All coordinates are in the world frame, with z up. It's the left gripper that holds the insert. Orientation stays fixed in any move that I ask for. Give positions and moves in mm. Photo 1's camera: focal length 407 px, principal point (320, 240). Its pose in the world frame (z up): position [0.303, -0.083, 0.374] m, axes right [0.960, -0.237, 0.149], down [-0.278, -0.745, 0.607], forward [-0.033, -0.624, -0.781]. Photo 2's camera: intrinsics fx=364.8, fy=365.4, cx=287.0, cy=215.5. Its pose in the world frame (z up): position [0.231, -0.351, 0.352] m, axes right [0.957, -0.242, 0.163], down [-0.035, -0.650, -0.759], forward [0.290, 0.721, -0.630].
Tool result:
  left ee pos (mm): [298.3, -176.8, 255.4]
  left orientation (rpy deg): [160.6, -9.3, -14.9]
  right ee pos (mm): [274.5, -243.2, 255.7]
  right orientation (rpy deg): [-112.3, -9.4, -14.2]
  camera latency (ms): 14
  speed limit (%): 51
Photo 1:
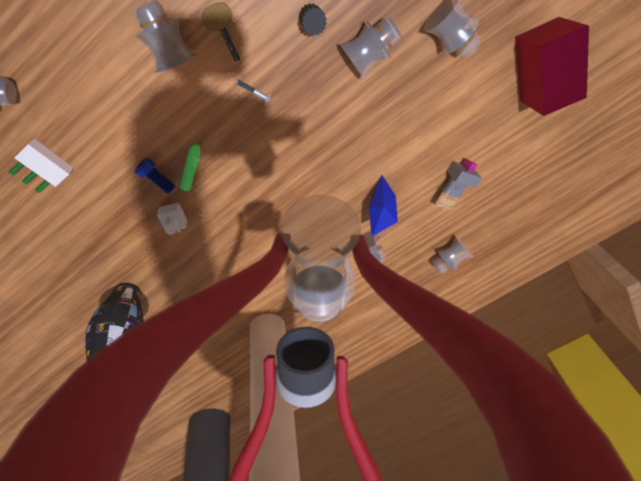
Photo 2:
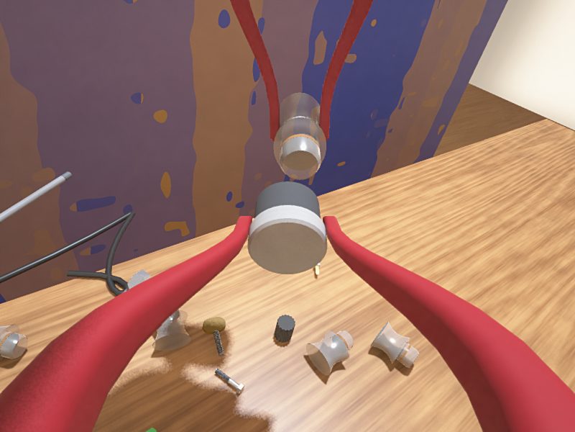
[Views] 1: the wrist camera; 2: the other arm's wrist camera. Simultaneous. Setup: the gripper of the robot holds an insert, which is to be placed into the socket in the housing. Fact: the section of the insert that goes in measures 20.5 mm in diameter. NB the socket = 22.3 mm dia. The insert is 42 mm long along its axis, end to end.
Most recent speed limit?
51%

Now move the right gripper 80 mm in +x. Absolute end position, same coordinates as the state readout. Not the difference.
[354.5, -243.2, 255.7]
